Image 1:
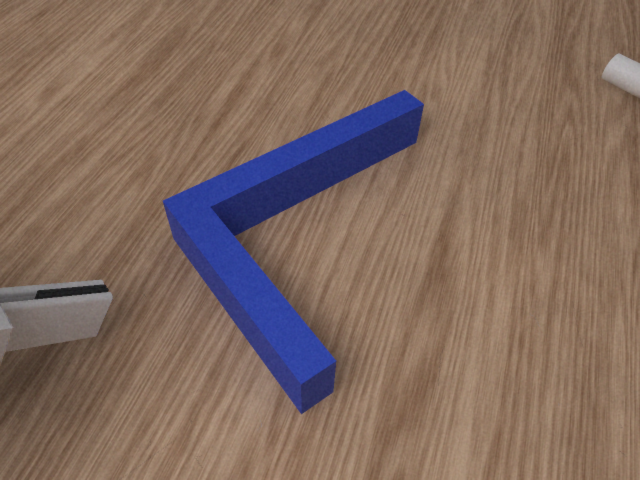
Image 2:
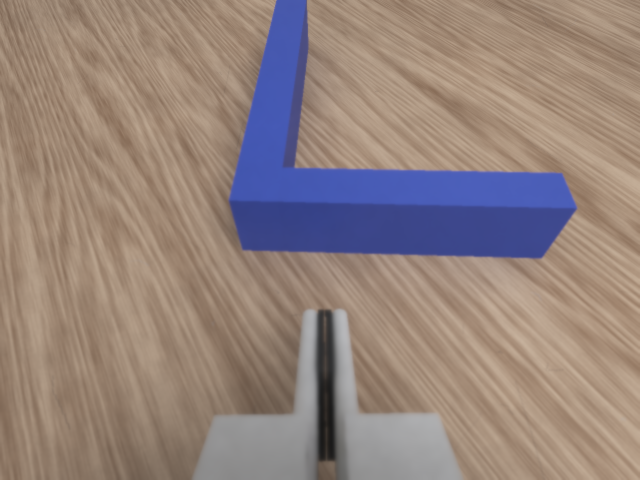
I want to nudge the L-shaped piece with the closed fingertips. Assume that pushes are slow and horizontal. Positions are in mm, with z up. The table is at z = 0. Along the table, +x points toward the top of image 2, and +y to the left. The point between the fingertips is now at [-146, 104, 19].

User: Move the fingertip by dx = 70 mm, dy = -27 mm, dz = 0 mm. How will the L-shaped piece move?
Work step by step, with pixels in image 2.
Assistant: The push goes from [325, 347] to [403, 154].
In image 2, it goes mostly up.
The center of mass is at [325, 138]. Projected to the push's height, it's at [325, 125].
The push's line passes right of the center of mass.
Pushing up, right of the center of mass, turns it counterclockwise.
Answer: It slides, and turns counterclockwise by about 15° (seen from above).
